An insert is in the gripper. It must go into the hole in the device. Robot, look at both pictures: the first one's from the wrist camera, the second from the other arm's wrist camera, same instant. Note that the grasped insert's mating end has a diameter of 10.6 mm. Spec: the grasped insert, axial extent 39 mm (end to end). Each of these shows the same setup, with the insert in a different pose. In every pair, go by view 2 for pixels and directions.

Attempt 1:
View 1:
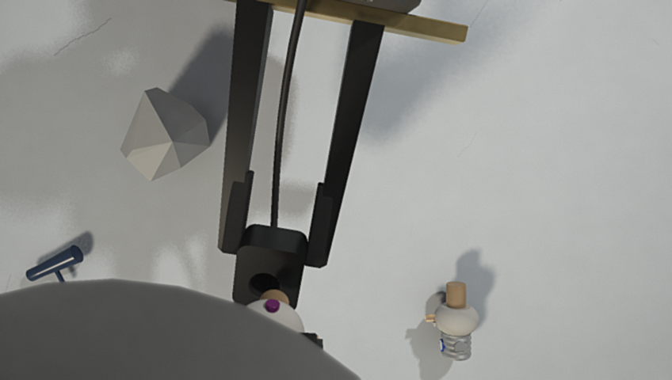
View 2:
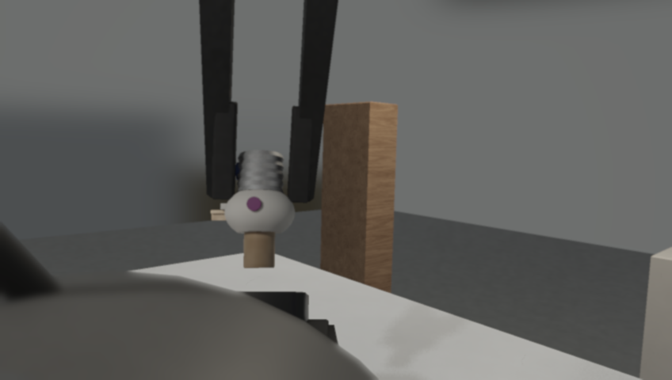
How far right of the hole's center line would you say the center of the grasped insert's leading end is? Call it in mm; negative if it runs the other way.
-4.9
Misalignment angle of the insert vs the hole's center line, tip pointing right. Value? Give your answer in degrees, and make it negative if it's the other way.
1
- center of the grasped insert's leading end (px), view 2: (259, 268)

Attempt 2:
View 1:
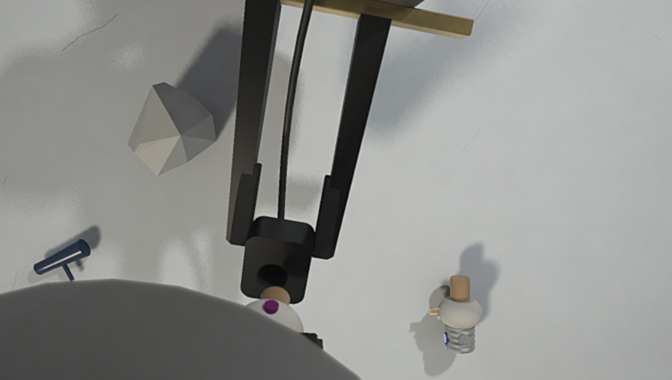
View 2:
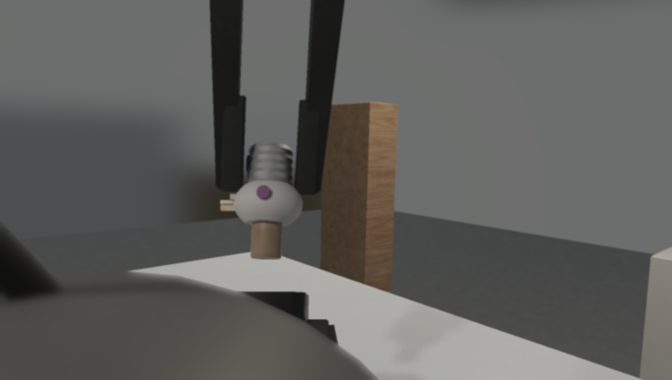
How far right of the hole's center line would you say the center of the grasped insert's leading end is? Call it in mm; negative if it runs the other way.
-2.8
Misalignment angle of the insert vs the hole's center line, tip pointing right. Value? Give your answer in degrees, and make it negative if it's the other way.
-1
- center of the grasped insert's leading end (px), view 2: (265, 258)

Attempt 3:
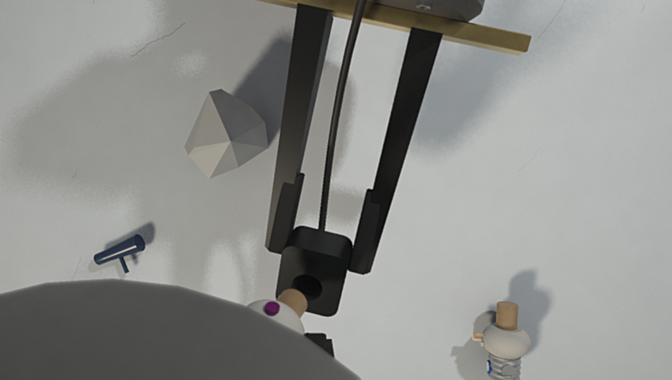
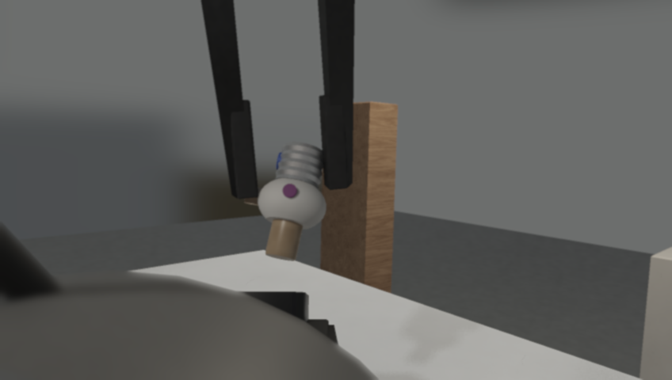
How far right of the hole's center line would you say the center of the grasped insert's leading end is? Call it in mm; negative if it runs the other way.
2.1
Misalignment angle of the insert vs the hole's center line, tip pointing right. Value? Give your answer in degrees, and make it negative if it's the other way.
-11
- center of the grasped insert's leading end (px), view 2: (280, 257)

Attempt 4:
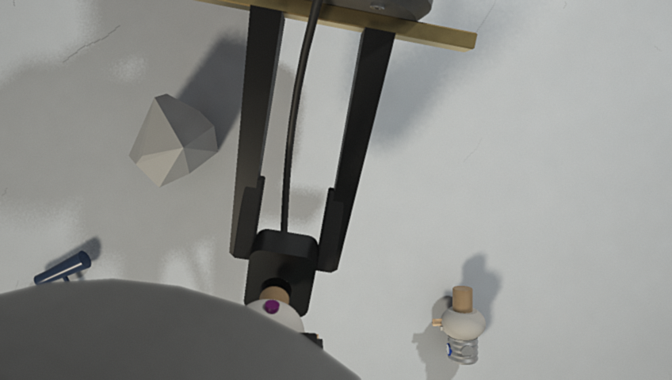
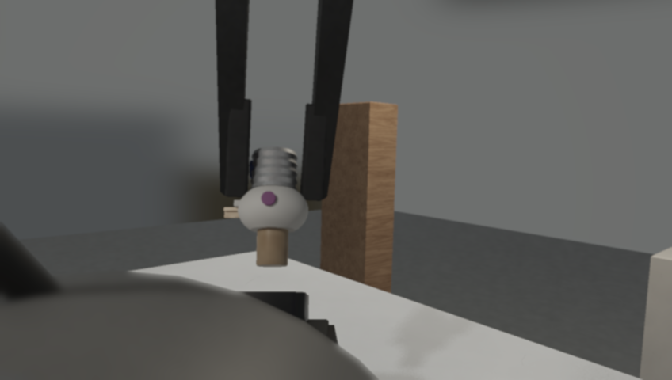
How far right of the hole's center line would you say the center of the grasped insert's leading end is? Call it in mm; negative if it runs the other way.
-0.6
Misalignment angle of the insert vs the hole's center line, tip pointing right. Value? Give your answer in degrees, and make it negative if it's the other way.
1
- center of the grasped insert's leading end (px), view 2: (272, 266)

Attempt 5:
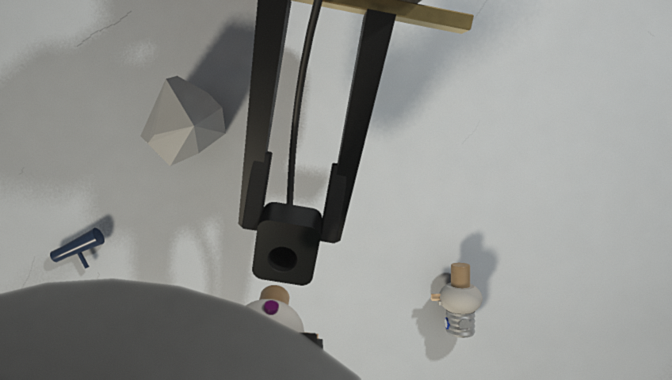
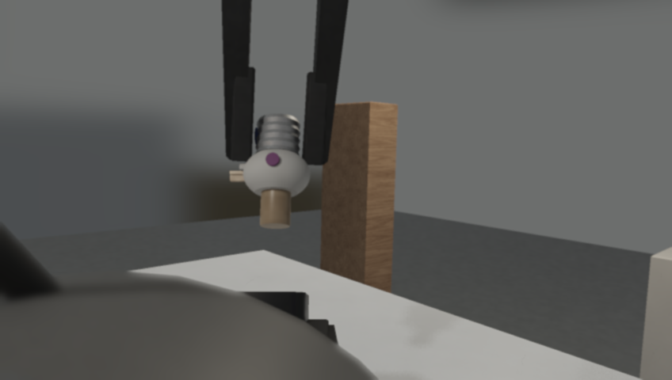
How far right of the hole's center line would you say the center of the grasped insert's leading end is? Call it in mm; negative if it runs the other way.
0.0
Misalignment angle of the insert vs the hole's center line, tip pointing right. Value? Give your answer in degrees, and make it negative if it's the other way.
0
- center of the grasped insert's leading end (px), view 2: (275, 226)
